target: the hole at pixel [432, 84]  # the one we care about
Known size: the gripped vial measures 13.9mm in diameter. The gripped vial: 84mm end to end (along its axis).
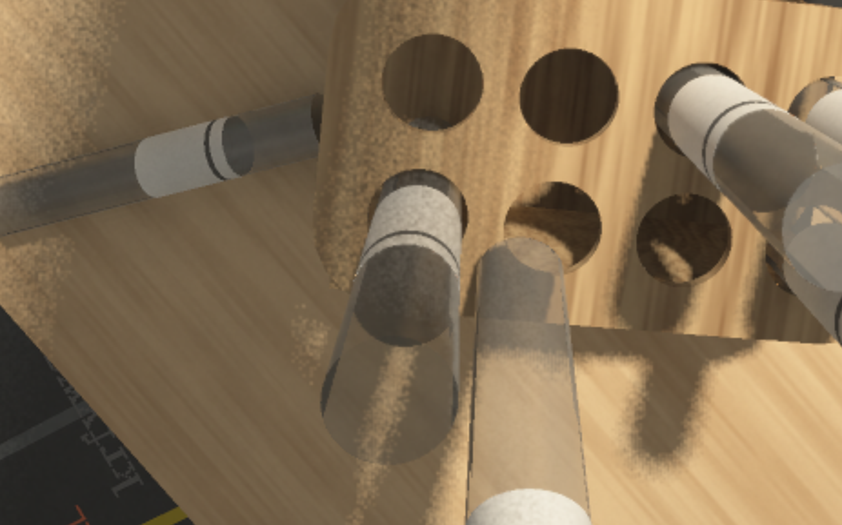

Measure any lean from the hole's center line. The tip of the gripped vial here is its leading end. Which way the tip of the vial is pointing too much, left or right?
It points too much to the right.
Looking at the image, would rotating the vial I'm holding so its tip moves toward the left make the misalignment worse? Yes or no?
No
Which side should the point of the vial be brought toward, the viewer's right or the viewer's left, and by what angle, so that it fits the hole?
The viewer's left, 4°
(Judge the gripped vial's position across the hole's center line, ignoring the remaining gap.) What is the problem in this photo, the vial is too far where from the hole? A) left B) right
B
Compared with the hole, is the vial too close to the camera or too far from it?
Too far
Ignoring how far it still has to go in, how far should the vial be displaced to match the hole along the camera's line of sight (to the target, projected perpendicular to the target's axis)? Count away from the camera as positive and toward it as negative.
-30.6 mm
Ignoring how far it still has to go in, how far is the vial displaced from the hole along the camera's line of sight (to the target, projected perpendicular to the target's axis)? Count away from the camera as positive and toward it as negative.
+30.6 mm
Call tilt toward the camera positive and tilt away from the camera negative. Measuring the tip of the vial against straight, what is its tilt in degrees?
+14°
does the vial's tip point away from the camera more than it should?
no
